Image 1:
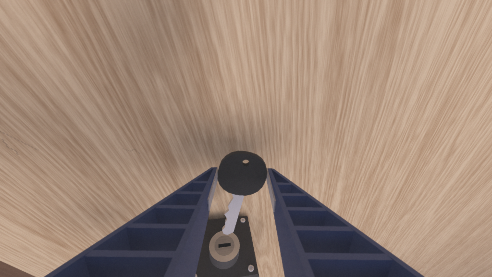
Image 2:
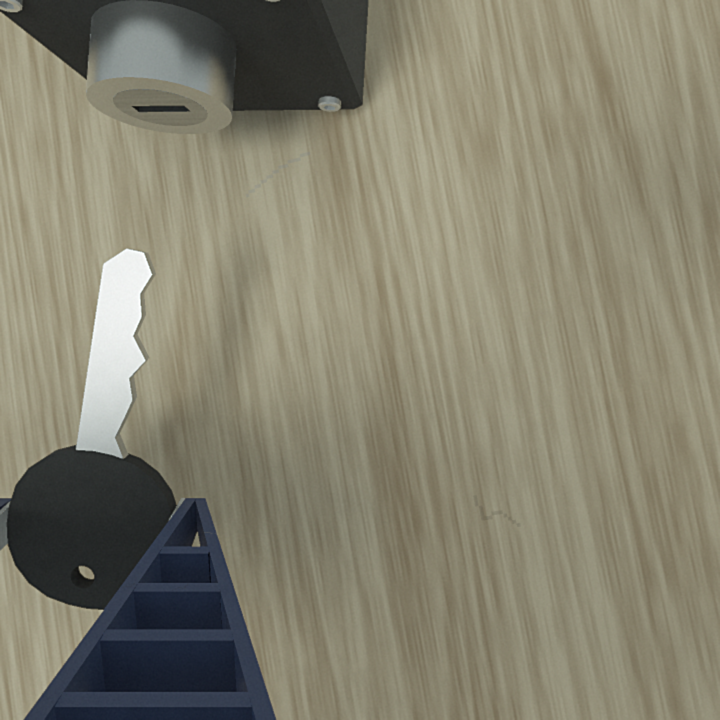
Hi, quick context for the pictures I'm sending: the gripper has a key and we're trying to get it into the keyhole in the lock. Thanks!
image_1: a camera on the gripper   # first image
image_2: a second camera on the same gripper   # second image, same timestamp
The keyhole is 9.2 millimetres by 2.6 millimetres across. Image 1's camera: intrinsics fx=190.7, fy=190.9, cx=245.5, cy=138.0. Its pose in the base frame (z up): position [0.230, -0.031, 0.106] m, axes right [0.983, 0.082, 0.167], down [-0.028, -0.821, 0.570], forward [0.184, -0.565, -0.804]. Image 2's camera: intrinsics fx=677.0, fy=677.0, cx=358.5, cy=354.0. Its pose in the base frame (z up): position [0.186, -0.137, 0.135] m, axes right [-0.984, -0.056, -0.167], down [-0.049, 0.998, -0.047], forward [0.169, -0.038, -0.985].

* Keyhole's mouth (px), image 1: (224, 245)
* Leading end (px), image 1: (225, 232)
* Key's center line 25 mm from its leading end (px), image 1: (234, 203)
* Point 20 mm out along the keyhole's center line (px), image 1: (225, 230)
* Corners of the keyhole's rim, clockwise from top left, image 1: (218, 244), (230, 242), (230, 246), (218, 247)
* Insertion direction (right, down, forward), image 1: [-0.08, 0.82, 0.56]
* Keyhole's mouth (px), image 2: (161, 108)
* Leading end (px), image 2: (137, 251)
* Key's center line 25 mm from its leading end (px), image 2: (113, 403)
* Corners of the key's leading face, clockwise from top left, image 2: (126, 249), (131, 249), (148, 252), (143, 253)
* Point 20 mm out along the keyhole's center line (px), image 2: (152, 230)
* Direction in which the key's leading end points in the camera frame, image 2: [0.21, -0.96, -0.17]
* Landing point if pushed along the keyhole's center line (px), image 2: (148, 98)
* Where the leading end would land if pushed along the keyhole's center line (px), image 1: (225, 250)
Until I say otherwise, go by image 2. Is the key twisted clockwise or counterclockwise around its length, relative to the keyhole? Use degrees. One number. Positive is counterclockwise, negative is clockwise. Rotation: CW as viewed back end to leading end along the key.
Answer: -10
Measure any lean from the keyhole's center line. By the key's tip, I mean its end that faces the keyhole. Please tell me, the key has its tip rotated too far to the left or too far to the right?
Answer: Too far to the right.
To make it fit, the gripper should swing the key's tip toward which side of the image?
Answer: Left
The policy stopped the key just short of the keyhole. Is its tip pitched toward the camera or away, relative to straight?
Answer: Its tip is pitched toward the camera.
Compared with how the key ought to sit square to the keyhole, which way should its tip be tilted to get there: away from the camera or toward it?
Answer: Away from the camera
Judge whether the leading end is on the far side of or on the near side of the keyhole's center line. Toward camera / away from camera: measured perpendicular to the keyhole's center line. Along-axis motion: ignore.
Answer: Near side
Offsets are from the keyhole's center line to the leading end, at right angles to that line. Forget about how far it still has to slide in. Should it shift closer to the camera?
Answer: No
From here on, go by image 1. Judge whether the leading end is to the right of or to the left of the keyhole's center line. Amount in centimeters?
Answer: 0.07 cm right
